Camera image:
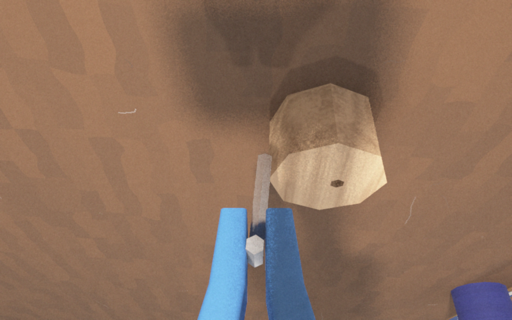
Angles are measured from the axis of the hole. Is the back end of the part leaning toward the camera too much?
No
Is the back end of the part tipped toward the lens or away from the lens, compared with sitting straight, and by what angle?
Away from the lens, 7°
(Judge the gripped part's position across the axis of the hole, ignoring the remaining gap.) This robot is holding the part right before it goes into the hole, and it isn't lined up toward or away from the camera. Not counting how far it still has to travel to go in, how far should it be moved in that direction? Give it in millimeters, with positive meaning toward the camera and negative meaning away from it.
-25.7 mm
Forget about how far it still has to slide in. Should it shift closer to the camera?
No
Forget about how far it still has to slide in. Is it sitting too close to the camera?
Yes
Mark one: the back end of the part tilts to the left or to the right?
left
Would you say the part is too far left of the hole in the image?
Yes
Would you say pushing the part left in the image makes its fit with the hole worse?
Yes
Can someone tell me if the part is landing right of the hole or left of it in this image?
It's landing left of it.
